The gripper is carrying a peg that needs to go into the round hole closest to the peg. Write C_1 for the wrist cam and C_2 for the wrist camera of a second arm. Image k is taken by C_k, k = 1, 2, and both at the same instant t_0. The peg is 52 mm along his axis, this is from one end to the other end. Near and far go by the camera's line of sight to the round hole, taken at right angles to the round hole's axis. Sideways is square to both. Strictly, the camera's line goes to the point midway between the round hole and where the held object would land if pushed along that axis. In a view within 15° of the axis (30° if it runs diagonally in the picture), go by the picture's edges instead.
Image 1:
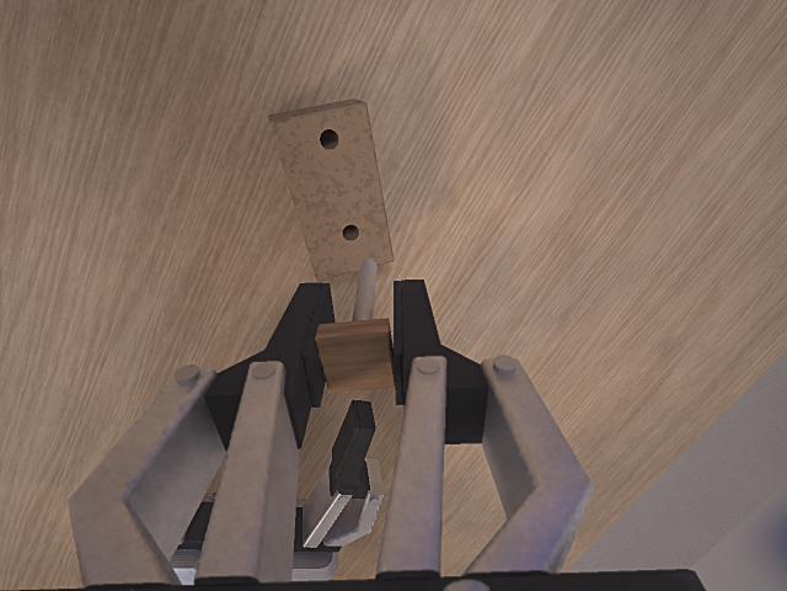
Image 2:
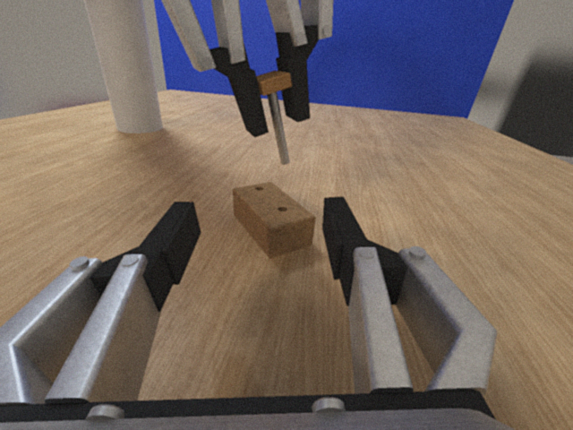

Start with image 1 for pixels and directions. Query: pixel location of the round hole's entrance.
[350, 232]

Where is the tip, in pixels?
[368, 266]

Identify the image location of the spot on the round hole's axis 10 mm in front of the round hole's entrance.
[355, 241]

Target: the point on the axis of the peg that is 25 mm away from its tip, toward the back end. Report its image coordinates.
[364, 305]

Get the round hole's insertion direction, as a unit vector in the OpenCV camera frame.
[-0.29, -0.48, 0.83]

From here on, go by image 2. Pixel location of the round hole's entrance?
[282, 209]

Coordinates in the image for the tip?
[285, 162]

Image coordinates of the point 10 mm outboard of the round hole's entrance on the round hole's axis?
[283, 196]

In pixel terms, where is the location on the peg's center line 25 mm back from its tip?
[278, 125]

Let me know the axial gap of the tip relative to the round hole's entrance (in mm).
35

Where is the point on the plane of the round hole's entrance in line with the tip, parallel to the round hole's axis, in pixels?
[282, 209]

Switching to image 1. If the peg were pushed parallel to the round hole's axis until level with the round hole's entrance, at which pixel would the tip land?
[350, 232]

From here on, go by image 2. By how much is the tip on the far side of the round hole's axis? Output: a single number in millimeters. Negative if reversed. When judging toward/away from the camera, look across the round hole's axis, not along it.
0

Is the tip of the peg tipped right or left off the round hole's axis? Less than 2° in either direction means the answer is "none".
right

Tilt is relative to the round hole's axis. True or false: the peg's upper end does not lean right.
true

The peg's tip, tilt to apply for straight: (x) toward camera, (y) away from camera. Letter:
x

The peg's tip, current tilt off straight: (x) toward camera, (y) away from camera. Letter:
y

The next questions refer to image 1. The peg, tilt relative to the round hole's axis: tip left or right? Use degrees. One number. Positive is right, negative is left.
16

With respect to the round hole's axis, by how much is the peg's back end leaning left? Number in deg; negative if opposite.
16
